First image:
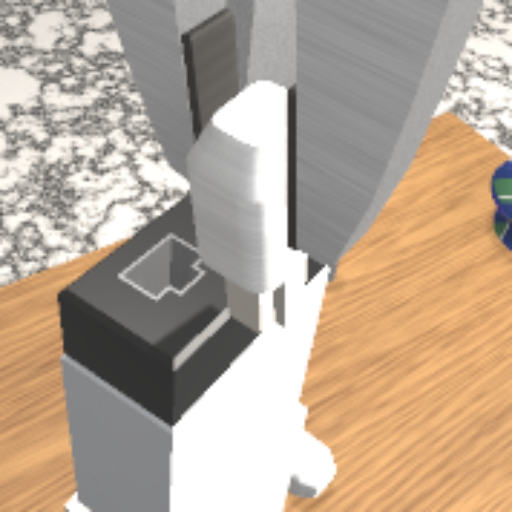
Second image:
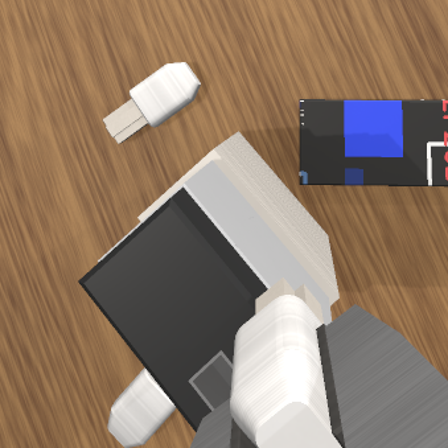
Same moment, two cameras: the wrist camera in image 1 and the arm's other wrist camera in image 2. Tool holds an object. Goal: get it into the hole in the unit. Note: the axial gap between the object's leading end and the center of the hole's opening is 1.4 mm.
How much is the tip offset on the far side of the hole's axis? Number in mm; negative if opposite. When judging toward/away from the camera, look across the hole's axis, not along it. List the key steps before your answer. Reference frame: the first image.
The first image: tip at [267, 301], hole at [163, 265]
The second image: tip at [289, 312], hole at [227, 394]
Let g be the gap along the axis, d the offset away from the first image's camera, and s the offset to the right in the first image
s ≈ 17.4 mm
In the first image it looks -5.6 mm out along the axis: 0.68 g + 0.73 d - 0.07 s = -5.6
In the second image it looks 7.5 mm across the axis (right is positive): -1.0 d = 7.5
Solving: g = 1.6 mm, d = -7.5 mm
=> -7.5
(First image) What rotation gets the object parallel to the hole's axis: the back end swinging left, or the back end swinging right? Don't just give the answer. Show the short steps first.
Tip at [267, 301]
30 mm back along its center line: [262, 168]
If it were straight, that would be at [291, 157]
The difference has a component of 28.4 px left
At about 7.45 px/mm, that's 28.4 / 7.45 = 3.8 mm
Its back end leans asin(3.8 / 30) = 7° that way, so its tip points right
=> right
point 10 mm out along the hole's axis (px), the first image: [164, 222]
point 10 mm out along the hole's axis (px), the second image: [222, 418]
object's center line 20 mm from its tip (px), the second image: [293, 368]
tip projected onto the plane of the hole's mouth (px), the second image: [289, 309]
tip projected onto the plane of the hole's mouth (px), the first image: [266, 307]
